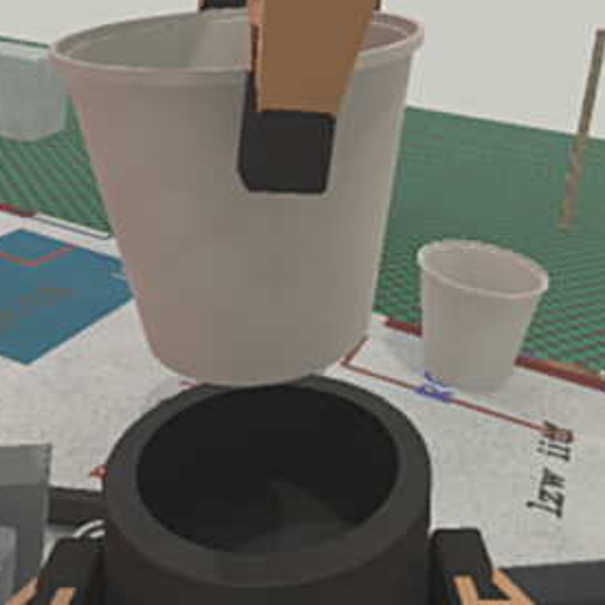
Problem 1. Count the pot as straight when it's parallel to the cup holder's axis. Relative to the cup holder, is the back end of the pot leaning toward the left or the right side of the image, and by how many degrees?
Toward the left side, 2.8 degrees
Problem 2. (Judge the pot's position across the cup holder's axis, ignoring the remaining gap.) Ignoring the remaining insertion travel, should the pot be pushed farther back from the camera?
No.
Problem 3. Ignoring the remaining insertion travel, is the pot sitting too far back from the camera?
Yes.
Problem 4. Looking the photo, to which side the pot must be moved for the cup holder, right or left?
Right
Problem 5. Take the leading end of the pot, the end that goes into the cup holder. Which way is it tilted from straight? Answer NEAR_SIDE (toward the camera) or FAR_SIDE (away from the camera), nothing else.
FAR_SIDE
